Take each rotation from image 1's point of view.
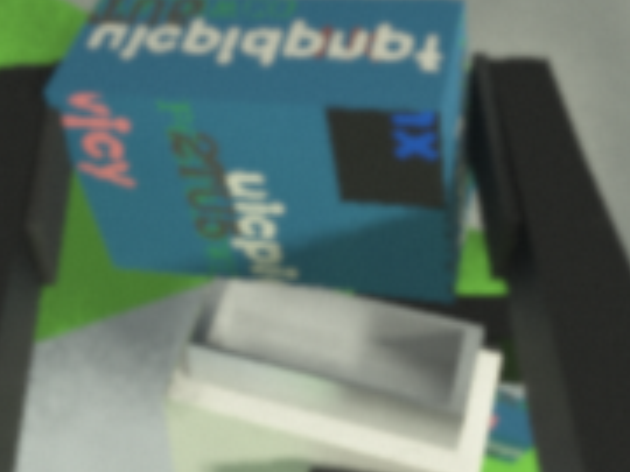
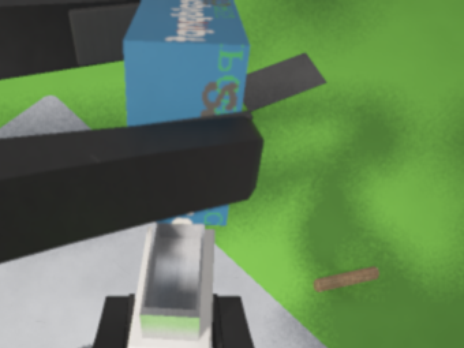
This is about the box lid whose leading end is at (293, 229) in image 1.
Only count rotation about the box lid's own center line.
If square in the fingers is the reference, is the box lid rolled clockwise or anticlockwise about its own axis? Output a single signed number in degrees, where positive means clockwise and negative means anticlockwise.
15
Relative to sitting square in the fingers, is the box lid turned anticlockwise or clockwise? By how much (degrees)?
clockwise, 15°
